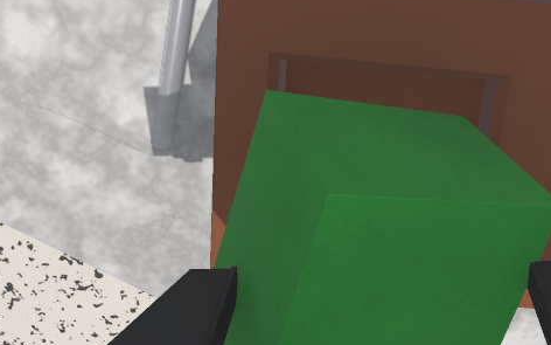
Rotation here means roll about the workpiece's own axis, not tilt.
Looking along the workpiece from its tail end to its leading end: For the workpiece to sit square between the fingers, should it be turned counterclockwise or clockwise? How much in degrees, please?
Counterclockwise, 21°

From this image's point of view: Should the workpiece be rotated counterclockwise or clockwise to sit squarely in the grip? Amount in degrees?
Counterclockwise, 21°

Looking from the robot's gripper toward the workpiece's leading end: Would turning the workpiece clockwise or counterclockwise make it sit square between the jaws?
Counterclockwise

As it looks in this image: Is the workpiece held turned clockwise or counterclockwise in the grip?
Clockwise
